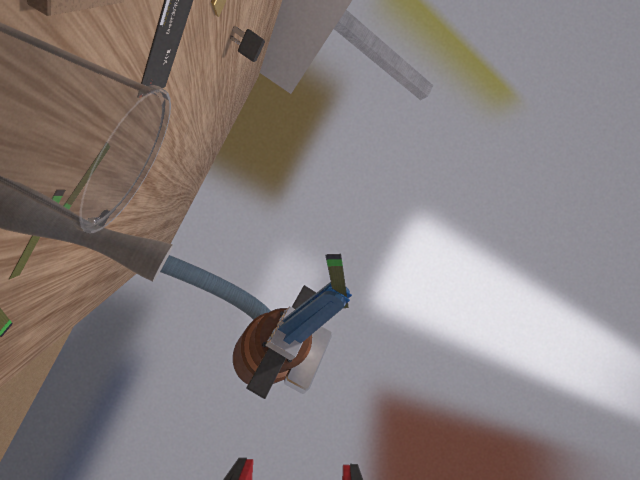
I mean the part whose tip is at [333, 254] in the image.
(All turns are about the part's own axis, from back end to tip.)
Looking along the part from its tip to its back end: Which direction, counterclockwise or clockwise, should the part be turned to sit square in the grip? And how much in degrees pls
Clockwise, 20°
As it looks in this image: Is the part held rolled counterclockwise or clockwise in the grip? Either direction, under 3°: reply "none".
Counterclockwise
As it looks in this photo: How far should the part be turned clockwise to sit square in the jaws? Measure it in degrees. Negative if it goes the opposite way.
20
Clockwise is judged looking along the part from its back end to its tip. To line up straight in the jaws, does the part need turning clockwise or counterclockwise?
Counterclockwise
